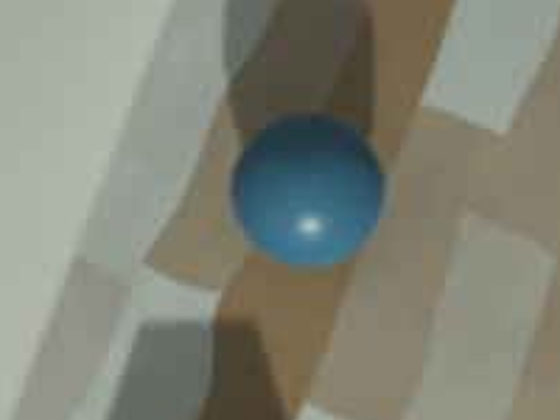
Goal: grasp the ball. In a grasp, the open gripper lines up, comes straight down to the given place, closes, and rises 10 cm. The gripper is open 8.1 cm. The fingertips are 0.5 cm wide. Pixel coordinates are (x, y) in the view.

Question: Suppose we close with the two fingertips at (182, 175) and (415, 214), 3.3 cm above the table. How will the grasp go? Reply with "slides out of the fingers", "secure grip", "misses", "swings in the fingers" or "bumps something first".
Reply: secure grip
